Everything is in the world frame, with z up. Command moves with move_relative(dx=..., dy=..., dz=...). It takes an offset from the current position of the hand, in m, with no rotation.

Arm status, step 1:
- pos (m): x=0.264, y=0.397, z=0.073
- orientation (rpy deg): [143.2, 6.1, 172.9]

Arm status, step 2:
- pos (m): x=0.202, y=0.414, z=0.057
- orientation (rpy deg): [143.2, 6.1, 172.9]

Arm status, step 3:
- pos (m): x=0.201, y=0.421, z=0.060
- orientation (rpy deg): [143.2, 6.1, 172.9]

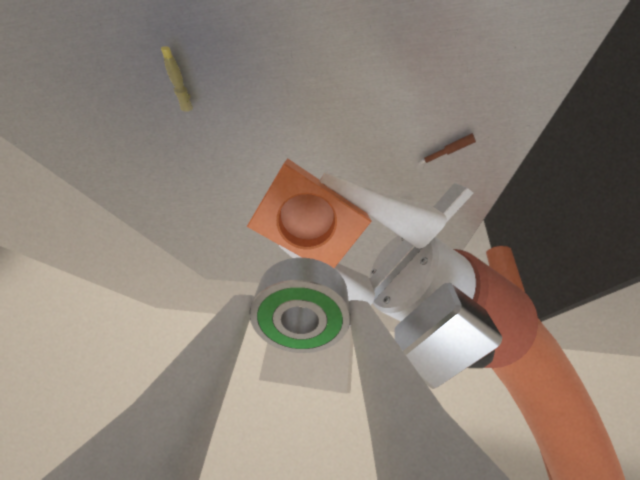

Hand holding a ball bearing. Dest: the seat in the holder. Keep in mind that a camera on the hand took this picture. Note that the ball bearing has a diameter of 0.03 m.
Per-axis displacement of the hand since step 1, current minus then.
x=-0.063, y=0.024, z=-0.013

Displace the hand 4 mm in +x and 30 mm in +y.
move_relative(dx=0.004, dy=0.030, dz=0.000)
